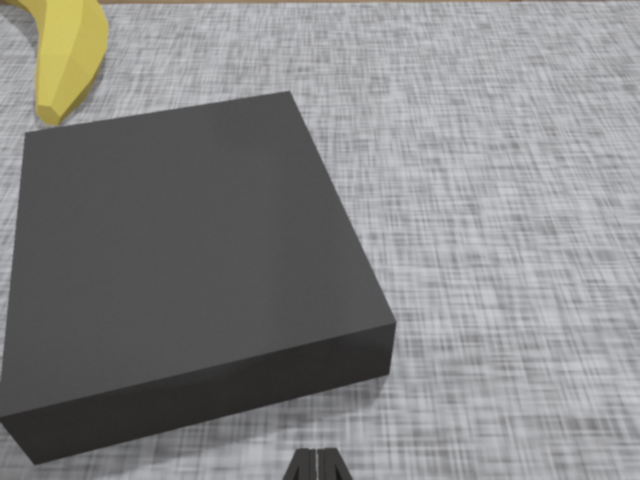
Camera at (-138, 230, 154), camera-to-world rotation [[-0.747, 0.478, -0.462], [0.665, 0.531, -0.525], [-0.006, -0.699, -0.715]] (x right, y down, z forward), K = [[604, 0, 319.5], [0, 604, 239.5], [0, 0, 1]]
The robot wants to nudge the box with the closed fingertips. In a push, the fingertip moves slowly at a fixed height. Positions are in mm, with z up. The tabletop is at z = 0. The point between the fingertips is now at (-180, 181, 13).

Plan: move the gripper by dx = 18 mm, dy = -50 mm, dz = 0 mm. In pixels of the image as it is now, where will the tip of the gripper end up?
(143, 369)

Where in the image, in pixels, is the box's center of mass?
(187, 240)

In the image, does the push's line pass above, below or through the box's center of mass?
Below it

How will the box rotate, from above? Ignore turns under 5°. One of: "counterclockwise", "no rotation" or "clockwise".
clockwise

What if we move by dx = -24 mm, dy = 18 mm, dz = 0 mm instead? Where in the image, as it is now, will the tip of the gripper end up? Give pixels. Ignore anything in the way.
(439, 446)
